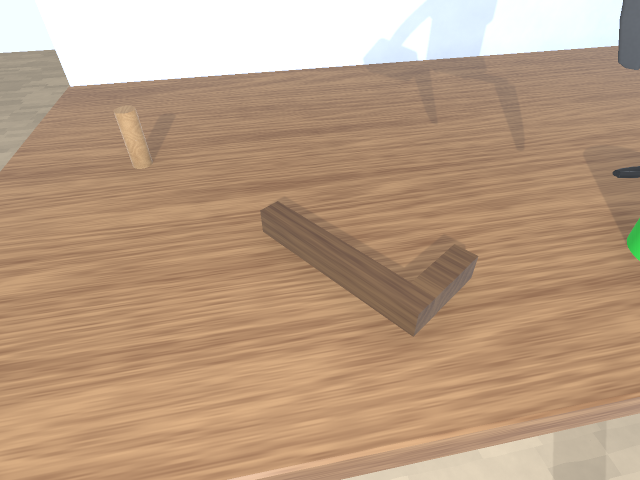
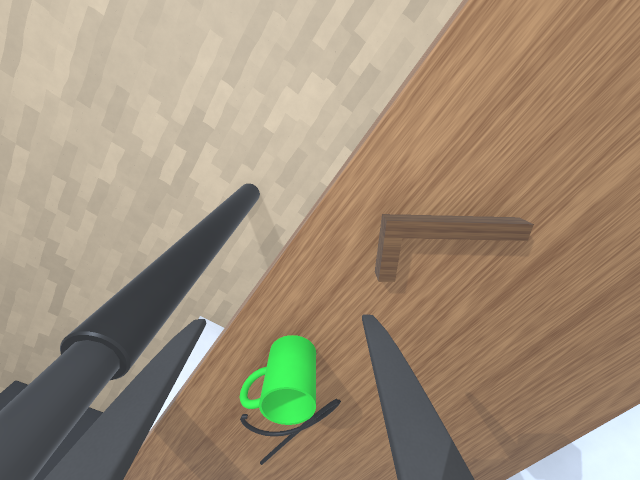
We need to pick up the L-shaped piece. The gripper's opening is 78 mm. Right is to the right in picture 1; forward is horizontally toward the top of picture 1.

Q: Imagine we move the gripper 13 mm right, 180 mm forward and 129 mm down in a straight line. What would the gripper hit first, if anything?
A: Nothing
